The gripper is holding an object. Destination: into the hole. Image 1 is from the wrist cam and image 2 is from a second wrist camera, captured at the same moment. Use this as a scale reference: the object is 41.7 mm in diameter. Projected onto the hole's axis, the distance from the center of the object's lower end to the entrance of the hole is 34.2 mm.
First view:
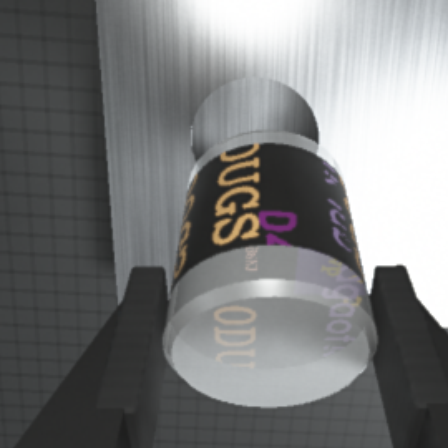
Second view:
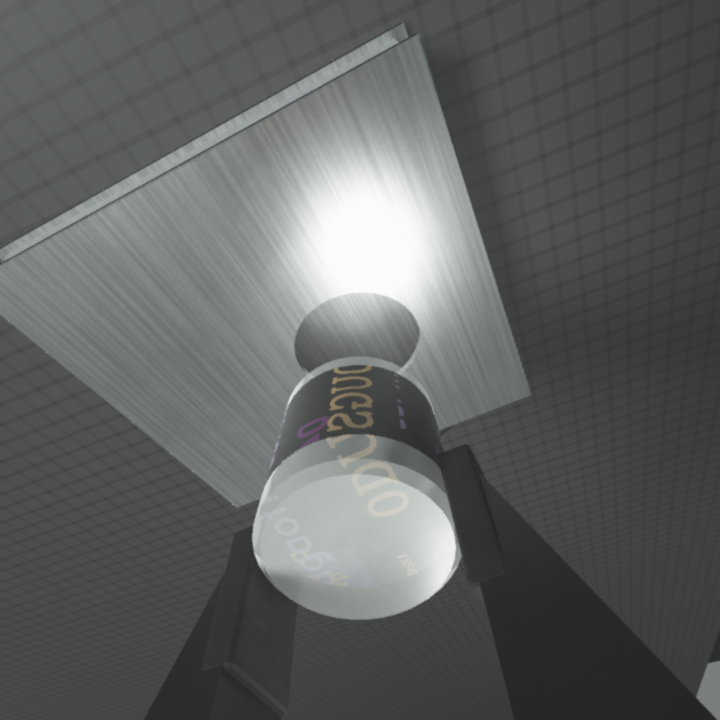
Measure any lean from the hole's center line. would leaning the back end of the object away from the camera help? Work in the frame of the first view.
no
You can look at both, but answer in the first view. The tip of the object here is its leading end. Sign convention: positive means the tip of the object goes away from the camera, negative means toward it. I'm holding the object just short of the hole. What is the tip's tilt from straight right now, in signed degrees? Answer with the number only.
-17
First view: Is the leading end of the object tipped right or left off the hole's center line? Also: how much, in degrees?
2 degrees right
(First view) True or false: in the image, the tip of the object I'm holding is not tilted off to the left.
True
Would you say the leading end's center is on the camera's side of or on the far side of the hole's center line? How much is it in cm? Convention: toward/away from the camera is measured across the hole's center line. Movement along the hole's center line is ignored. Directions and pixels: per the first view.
0.22 cm to the far side
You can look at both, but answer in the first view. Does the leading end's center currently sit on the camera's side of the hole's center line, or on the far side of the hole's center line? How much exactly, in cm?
0.22 cm to the far side
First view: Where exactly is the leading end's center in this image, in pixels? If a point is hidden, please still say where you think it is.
(266, 188)
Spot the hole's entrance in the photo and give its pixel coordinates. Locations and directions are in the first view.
(255, 140)
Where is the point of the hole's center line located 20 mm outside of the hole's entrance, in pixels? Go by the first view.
(255, 162)
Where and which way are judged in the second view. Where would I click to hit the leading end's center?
(359, 420)
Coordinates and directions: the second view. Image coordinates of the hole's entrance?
(357, 345)
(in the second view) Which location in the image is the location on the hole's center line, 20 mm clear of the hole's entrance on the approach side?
(365, 386)
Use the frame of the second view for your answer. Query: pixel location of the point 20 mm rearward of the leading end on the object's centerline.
(359, 463)
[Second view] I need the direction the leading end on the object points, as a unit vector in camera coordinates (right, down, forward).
[0.01, -0.42, 0.91]
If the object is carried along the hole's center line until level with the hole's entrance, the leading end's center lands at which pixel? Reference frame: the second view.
(347, 345)
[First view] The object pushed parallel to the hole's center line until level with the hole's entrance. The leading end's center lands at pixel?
(263, 146)
